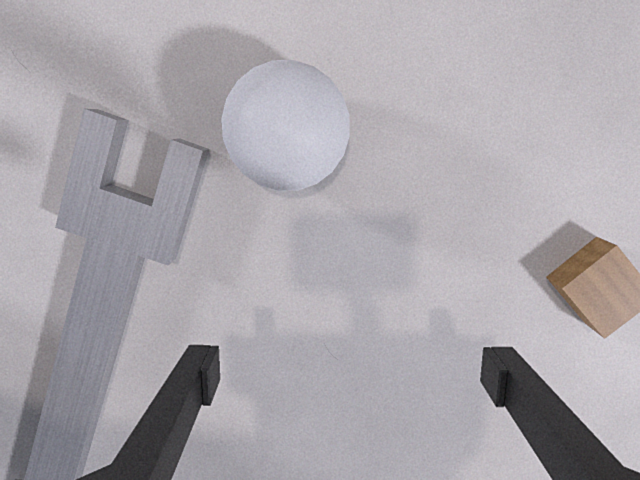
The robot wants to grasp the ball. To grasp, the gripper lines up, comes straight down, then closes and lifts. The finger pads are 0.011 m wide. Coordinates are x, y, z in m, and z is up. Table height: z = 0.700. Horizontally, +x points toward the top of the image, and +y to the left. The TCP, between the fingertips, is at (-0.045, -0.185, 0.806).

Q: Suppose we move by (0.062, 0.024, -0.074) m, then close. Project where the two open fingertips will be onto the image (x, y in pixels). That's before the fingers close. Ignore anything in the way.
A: (187, 133) and (374, 134)

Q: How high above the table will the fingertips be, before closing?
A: 0.032 m

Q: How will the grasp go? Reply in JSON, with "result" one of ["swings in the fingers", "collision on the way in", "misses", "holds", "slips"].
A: {"result": "holds"}

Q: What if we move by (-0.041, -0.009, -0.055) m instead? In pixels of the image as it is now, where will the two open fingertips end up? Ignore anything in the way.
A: (271, 390) and (452, 391)

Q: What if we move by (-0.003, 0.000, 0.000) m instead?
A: (220, 372) and (480, 374)

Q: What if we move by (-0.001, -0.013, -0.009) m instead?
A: (269, 352) and (513, 353)

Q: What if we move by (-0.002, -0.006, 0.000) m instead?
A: (239, 368) and (499, 369)

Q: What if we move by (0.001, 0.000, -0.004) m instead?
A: (221, 353) and (475, 354)

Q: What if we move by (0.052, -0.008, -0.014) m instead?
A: (249, 175) and (507, 177)
